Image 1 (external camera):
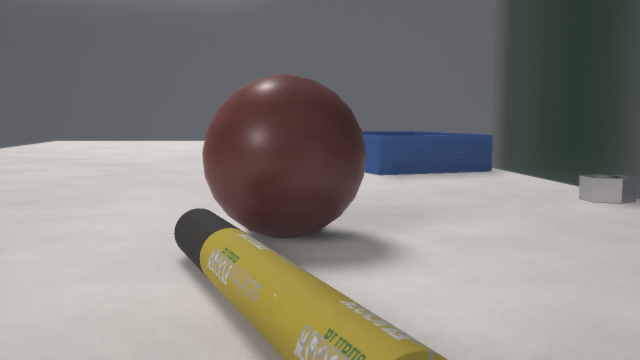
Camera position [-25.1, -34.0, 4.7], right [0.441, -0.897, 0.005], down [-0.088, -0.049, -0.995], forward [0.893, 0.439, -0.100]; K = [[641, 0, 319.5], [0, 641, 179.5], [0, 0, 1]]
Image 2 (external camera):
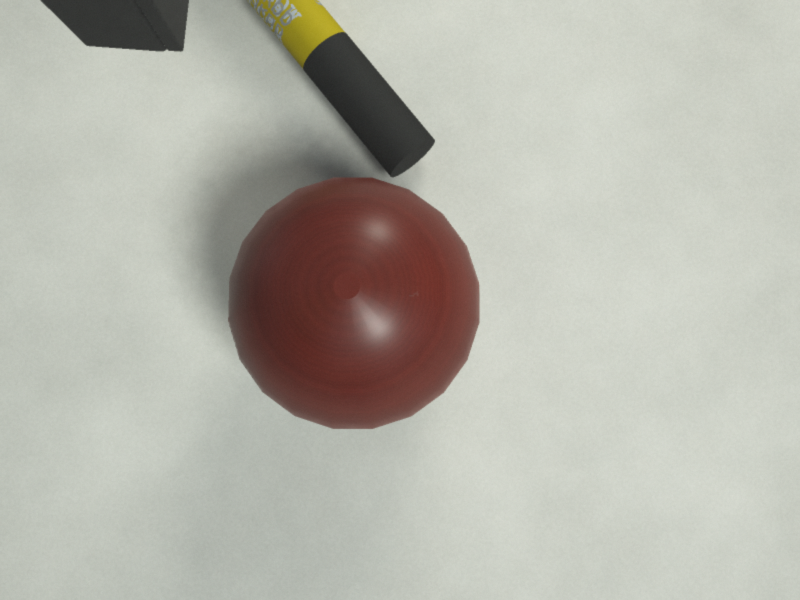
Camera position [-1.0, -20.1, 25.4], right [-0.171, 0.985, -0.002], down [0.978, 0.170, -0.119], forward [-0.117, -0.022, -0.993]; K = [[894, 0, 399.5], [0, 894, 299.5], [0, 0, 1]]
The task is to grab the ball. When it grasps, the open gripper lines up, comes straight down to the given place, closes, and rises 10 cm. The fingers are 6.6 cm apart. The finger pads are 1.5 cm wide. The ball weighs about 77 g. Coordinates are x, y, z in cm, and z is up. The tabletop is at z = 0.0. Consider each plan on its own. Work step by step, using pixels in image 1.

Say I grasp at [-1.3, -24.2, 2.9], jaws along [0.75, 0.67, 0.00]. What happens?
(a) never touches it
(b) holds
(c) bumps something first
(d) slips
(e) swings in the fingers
Open fingertips: [337, 155] and [392, 167]
Their height above the table: 2.9 cm
Way in: clear.
The fingers overlap it by 2.2 cm from their tips.
They meet a corner or a slope.
That's too steep for friction to hold.
Answer: d

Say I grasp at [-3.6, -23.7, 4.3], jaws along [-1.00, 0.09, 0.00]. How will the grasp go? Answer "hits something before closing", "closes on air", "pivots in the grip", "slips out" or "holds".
Open fingertips: [276, 127] and [367, 125]
Their height above the table: 4.3 cm
Way in: clear.
The fingers overlap it by 1.7 cm from their tips.
They meet a corner or a slope.
That's too steep for friction to hold.
Answer: slips out
